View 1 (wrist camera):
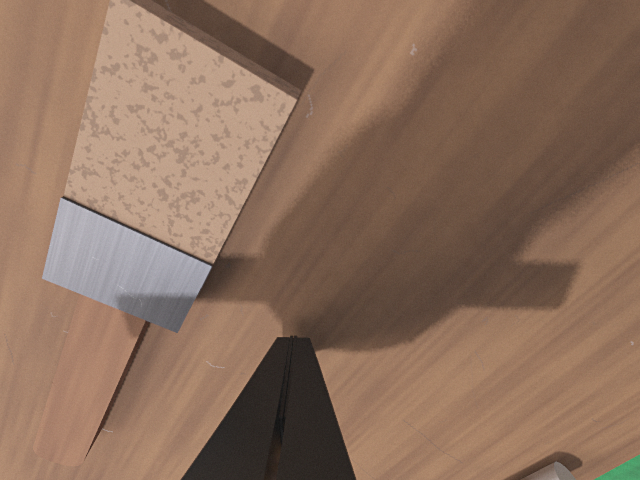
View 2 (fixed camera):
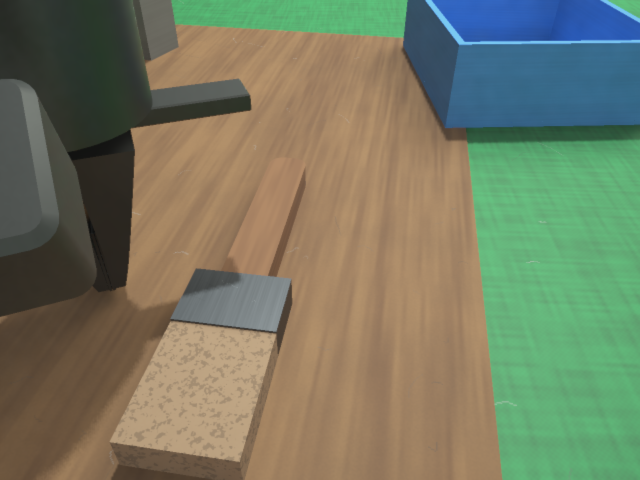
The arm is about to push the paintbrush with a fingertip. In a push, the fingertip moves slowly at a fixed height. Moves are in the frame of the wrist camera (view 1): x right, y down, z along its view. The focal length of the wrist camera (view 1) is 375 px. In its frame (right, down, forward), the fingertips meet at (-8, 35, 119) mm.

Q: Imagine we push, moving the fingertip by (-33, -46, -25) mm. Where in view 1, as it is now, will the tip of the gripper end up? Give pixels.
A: (154, 196)

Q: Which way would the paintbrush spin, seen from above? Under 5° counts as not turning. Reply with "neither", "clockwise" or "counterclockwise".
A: counterclockwise
